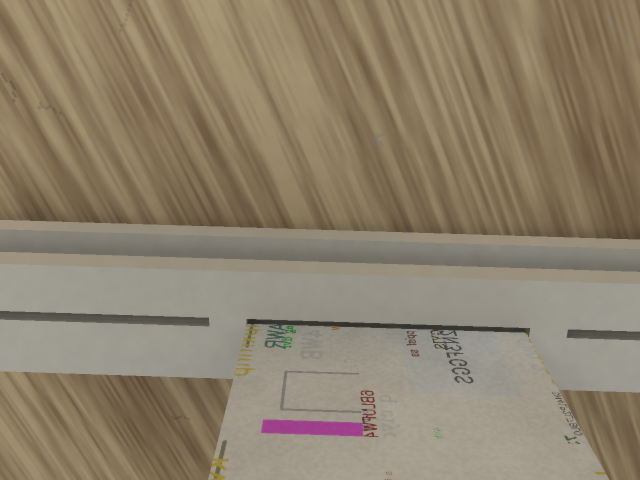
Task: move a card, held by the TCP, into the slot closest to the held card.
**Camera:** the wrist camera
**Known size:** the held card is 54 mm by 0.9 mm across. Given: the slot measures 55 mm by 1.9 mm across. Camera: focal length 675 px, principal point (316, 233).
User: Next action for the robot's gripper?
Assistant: It's lined up and straight, so slide it straight in.

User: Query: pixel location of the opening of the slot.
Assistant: (387, 327)

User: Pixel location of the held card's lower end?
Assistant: (386, 329)

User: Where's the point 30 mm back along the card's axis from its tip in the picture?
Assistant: (401, 423)

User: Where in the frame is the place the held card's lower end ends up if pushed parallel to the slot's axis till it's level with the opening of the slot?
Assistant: (386, 329)
